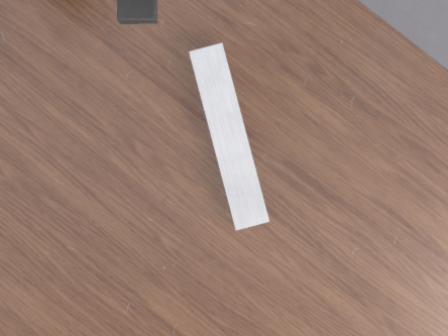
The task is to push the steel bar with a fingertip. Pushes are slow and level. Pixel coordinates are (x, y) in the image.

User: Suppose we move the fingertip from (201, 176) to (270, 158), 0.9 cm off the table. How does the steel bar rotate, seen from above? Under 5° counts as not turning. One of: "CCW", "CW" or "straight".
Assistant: CCW
